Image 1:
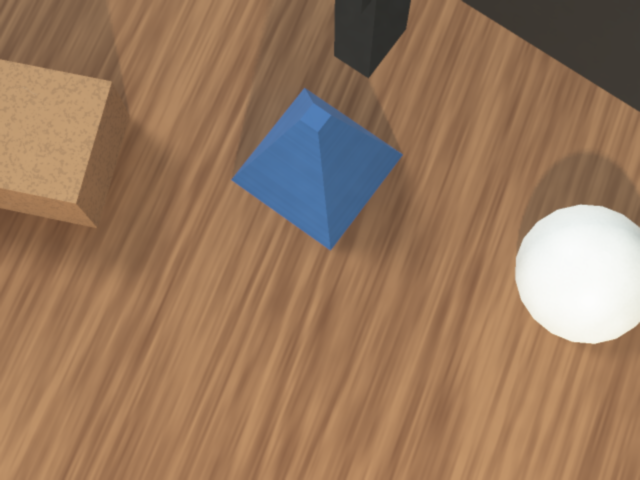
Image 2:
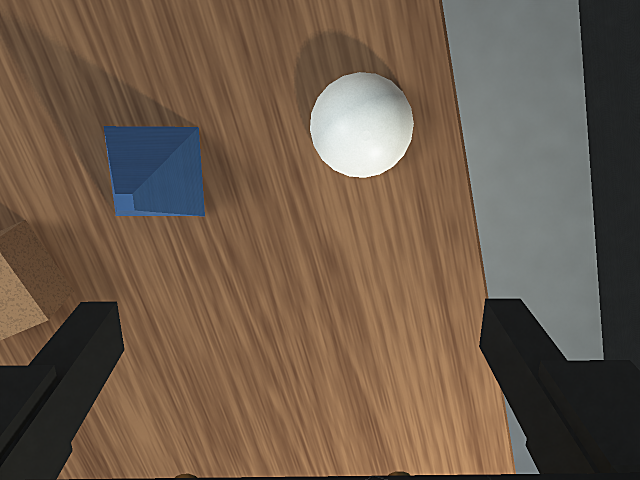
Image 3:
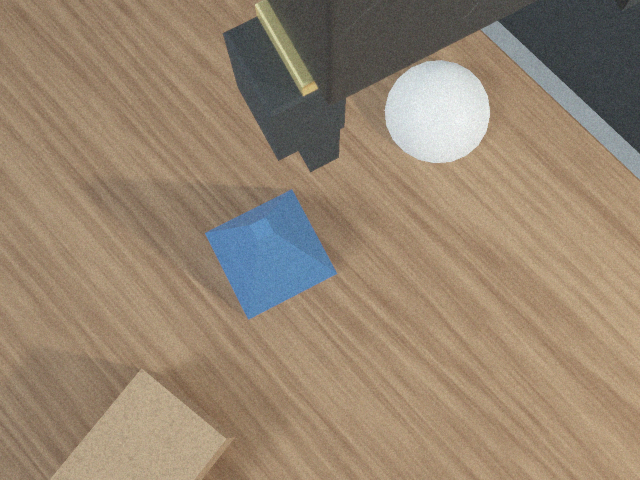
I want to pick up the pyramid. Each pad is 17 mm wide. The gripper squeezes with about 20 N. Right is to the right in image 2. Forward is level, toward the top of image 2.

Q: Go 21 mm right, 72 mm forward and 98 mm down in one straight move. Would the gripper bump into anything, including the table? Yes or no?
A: No
